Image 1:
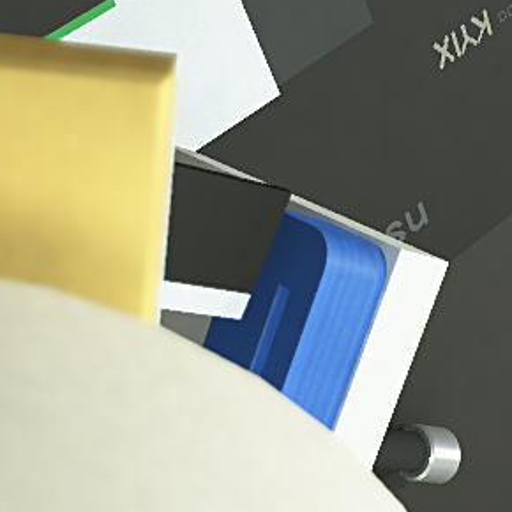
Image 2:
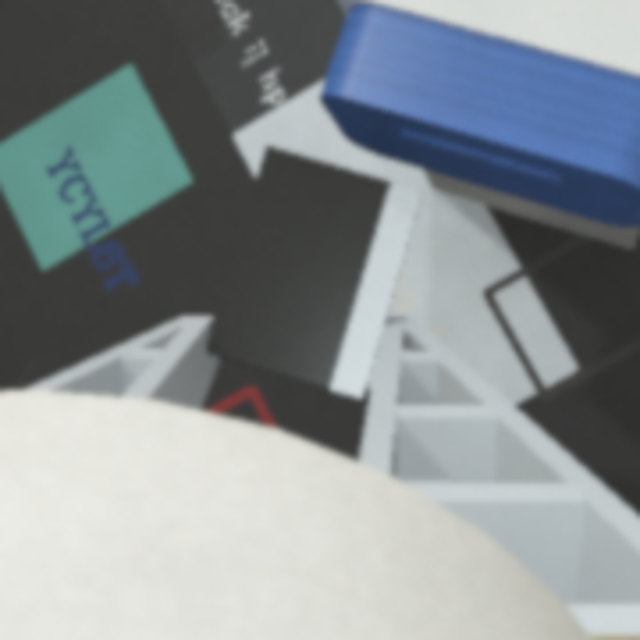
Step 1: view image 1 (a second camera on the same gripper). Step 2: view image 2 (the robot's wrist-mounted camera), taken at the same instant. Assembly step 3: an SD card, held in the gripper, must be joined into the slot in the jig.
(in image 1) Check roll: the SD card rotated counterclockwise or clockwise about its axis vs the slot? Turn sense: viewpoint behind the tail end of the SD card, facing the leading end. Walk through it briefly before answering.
Across its leading end, its midline runs from (238, 316) to (289, 190)
Matched to the slot, that would run from (243, 320) to (284, 187)
So it's rolled about 9° clockwise
So: Clockwise

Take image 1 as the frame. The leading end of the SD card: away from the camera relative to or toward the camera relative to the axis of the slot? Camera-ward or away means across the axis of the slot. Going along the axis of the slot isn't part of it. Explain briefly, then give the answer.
Image 1: leading end at (263, 254), slot at (261, 353)
Image 2: leading end at (345, 169), slot at (479, 154)
Let g be the gap along the axis, d the offset away from image 1's camera, and s the offset downward in image 1
s ≈ -16.9 mm
In image 1 it looks 2.3 mm out along the axis: 0.81 g + 0.59 d + 0.04 s = 2.3
In image 2 it looks 8.3 mm out along the axis: 0.97 g + 0.24 d - 0.1 s = 8.3
Solving: g = 8.4 mm, d = -6.5 mm
So: Toward

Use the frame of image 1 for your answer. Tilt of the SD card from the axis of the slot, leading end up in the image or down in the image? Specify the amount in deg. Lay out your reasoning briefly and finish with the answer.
Leading end at (263, 254)
10 mm back along its center line: (214, 245)
If it were straight, that would be at (215, 243)
The difference has a component of 2.6 px down in the image
At about 6.1 px/mm, that's 2.6 / 6.1 = 0.4 mm
Its tail end leans asin(0.4 / 10) = 2° that way, so its leading end points up in the image
So: Up, 2°

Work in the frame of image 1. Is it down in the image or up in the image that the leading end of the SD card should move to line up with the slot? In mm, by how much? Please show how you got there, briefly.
Leading end at (263, 254), slot at (261, 353)
Gap along the axis ≈ 8.4 mm
Pushed straight in, it lands at (301, 264)
Its miss has a component of 95.3 px up in the image
Scale that way ≈ 5.64 px/mm
Offset = 95.3 / 5.64 = 16.9 mm
So: Down, 16.9 mm
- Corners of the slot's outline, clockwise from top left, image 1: (279, 286), (288, 291), (243, 419), (235, 412)
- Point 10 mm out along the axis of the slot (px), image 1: (215, 345)
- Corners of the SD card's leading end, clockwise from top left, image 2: (266, 144), (423, 190), (423, 193), (268, 148)
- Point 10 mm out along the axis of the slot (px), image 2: (457, 218)
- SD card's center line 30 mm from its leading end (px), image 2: (287, 363)
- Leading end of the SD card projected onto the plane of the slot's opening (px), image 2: (363, 115)

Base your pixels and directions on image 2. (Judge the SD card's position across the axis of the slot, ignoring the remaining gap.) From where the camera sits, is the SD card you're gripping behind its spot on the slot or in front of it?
Behind

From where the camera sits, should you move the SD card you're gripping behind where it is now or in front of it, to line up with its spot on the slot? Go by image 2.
In front
